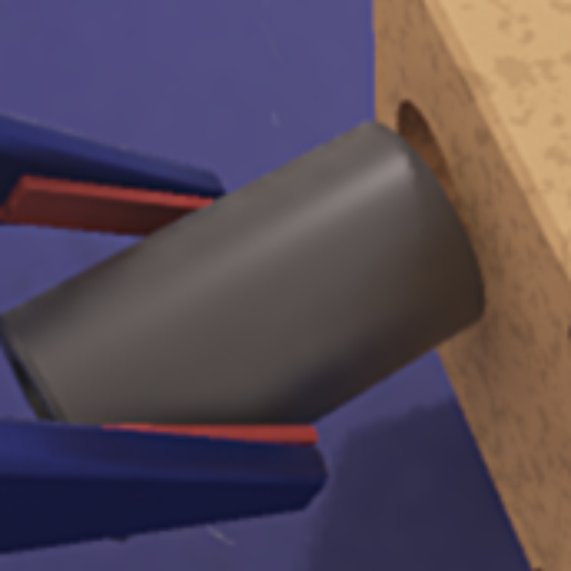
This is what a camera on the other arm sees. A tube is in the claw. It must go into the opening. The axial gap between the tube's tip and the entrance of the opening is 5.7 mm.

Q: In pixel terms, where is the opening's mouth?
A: [433, 206]
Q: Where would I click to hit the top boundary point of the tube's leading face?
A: [364, 121]
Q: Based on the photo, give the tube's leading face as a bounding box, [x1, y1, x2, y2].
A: [355, 121, 485, 324]
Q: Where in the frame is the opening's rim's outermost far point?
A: [411, 213]
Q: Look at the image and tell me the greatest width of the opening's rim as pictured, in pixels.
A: 221
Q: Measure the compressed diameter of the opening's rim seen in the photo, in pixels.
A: 50
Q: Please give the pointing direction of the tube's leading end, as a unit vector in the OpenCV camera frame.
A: [0.79, -0.43, 0.44]
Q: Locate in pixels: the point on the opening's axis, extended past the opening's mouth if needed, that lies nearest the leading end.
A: [400, 216]
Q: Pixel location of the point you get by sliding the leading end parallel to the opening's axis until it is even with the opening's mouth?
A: [452, 212]
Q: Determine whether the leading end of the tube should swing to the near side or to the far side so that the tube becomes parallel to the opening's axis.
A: near side
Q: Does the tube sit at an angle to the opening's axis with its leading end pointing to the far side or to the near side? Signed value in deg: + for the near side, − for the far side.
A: -7
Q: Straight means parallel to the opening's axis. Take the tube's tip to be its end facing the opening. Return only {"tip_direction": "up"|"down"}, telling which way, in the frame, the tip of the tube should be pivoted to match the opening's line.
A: {"tip_direction": "down"}
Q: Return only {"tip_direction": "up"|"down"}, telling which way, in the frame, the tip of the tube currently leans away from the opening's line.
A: {"tip_direction": "up"}
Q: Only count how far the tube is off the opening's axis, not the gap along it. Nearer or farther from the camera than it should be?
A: nearer
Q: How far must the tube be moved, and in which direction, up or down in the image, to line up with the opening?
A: 1.9 mm up
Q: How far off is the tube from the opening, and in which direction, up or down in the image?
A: 1.9 mm down
